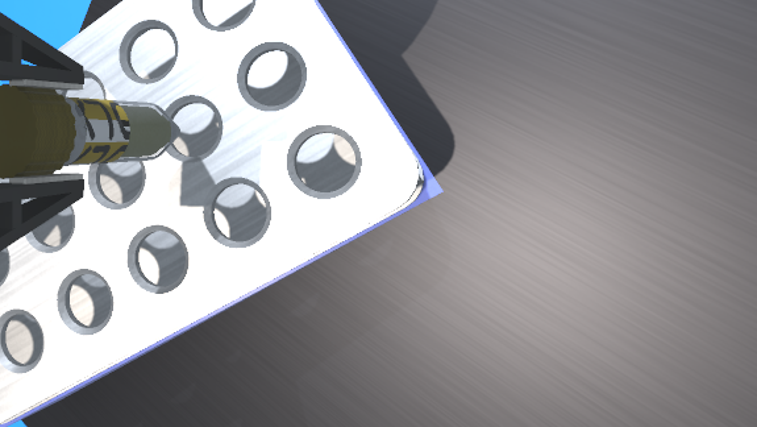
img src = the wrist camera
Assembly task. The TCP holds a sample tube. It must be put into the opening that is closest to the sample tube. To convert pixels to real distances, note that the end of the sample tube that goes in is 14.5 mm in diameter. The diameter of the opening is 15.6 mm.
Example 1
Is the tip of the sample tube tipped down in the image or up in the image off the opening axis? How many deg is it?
up, 8 degrees
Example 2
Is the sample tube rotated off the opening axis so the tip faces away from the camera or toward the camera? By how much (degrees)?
toward, 8 degrees
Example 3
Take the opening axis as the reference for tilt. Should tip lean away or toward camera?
away
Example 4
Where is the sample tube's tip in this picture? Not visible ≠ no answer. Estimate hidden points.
(174, 131)
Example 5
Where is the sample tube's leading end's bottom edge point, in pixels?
(173, 138)
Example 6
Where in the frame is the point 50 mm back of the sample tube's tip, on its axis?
(43, 131)
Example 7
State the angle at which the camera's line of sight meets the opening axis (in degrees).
22 degrees
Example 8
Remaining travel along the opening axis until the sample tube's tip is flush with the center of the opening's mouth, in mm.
10.4 mm
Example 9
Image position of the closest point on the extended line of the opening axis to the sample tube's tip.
(176, 124)
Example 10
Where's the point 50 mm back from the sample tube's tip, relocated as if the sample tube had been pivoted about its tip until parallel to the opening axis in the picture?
(78, 106)
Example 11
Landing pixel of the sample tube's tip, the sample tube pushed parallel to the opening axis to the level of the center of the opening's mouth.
(188, 135)
